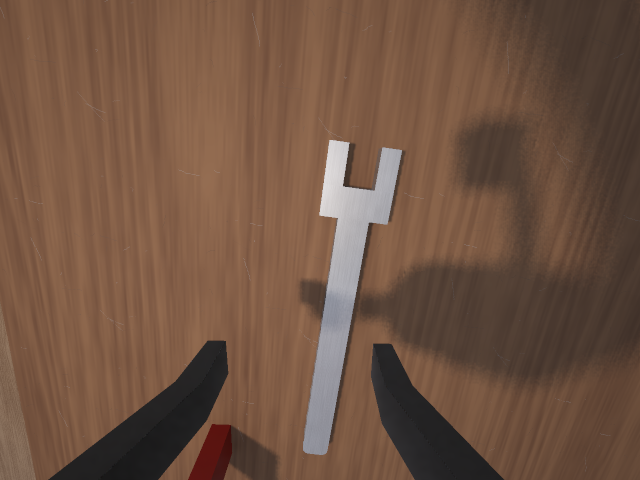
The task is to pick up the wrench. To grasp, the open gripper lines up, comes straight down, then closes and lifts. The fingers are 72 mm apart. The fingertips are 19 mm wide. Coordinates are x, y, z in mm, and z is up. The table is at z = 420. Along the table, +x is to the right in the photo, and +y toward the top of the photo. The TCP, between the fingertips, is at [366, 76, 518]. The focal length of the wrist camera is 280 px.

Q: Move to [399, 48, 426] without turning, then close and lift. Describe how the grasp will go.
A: It's held firmly, and lifts cleanly.

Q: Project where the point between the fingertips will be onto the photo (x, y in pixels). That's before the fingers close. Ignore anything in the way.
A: [348, 315]

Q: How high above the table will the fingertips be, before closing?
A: 6 mm
